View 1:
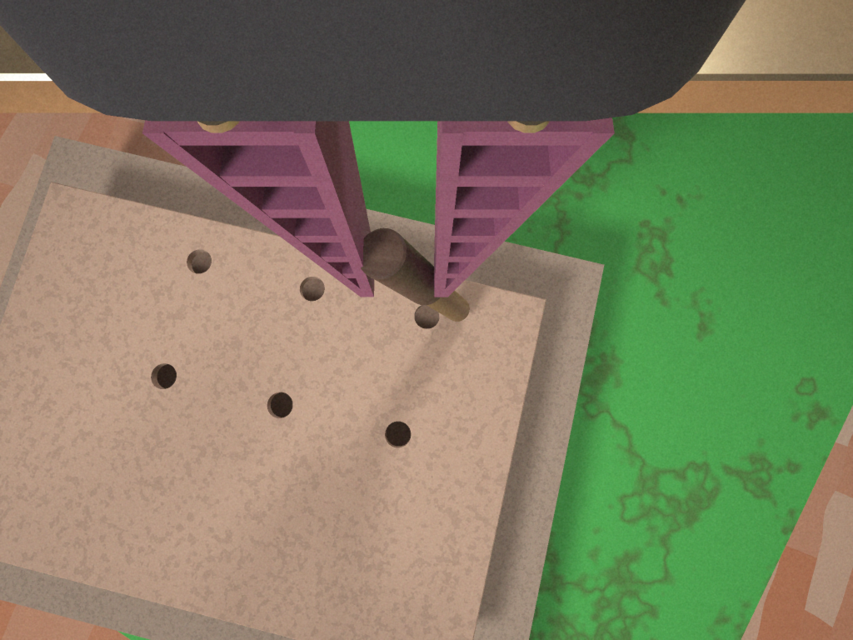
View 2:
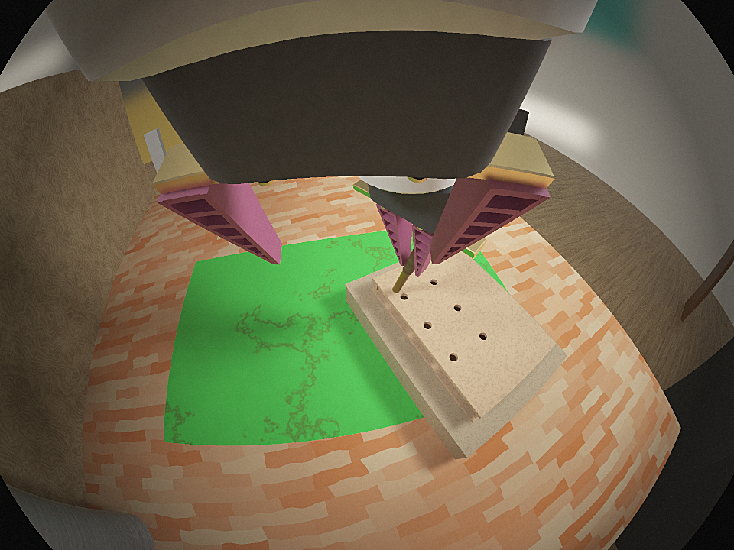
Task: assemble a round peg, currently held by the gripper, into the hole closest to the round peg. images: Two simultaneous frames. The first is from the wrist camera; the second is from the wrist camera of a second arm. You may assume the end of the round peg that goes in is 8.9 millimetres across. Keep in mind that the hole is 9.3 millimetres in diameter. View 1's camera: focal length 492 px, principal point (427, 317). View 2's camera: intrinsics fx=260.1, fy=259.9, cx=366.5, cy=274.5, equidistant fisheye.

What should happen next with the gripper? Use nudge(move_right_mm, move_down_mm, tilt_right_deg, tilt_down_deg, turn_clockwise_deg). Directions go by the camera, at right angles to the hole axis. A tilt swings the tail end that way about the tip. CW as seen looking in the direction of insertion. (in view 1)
nudge(-10.9, 2.0, 16, 1, 0)
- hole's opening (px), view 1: (426, 316)
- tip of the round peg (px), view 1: (457, 309)
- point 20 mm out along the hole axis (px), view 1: (426, 308)
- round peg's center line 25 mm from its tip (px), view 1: (440, 296)
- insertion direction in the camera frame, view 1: [0.00, 0.13, 0.99]
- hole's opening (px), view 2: (404, 296)
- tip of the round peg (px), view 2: (396, 289)
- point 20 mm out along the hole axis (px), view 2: (406, 285)
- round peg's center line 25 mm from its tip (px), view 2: (402, 278)
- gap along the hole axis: 4.4 mm
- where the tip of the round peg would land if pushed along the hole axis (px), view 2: (395, 292)
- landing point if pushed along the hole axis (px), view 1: (456, 311)
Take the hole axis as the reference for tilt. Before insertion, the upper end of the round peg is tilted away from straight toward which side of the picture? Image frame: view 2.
Right
